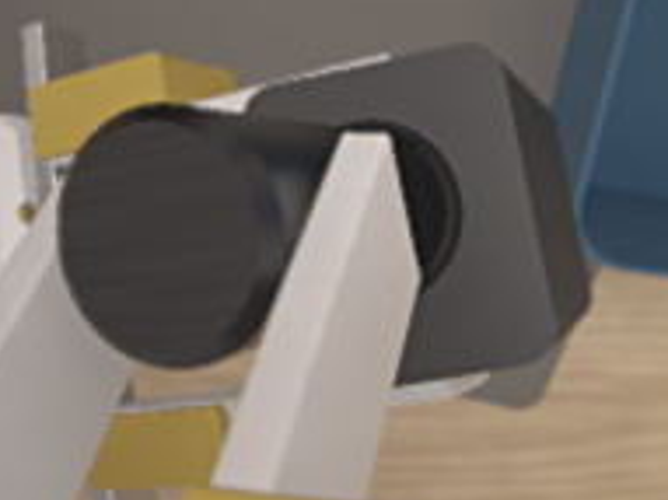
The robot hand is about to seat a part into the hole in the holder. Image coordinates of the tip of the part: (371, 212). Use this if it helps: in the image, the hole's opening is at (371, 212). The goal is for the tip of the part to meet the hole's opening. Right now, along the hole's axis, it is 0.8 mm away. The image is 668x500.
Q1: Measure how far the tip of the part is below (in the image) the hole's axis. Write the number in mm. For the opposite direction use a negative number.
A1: -0.1
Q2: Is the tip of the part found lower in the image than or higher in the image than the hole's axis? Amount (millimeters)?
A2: Higher, 0.1 mm
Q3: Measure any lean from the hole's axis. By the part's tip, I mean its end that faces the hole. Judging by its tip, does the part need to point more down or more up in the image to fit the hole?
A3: down
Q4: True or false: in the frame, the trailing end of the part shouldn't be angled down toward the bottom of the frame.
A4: True
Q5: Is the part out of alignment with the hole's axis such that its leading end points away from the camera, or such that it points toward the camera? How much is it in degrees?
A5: 0 deg
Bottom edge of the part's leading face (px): (368, 280)
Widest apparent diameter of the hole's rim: 165 px
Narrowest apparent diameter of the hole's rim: 156 px
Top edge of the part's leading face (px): (374, 143)
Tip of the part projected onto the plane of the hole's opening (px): (372, 212)
